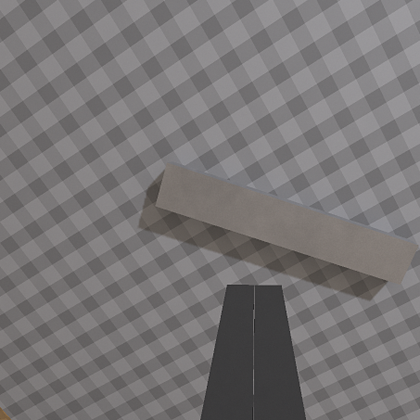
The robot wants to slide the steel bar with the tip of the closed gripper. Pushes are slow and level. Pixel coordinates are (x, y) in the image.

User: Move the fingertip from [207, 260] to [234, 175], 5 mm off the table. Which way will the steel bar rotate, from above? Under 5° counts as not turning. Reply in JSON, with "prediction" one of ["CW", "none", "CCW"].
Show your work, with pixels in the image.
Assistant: In the image, it goes mostly up.
The center of mass is at [286, 223].
The push's line passes left of the center of mass.
Pushing up, left of the center of mass, turns it clockwise.
Answer: {"prediction": "CW"}
